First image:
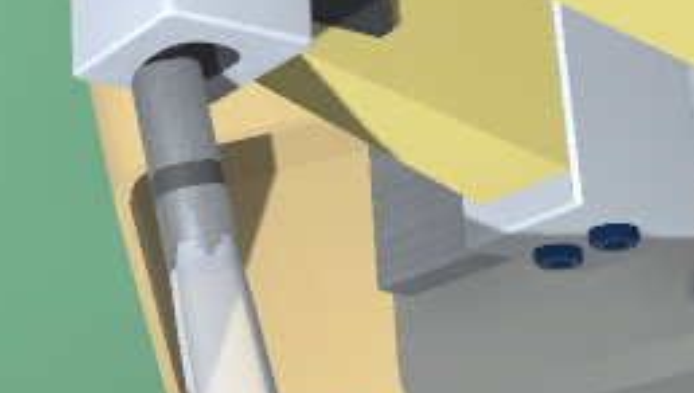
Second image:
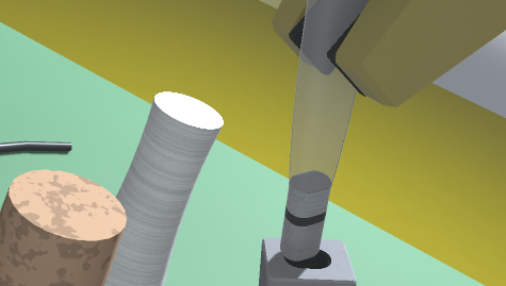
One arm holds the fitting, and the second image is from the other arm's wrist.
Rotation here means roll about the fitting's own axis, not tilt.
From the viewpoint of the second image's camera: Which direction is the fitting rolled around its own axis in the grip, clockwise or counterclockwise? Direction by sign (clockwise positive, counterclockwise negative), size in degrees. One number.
+0.7
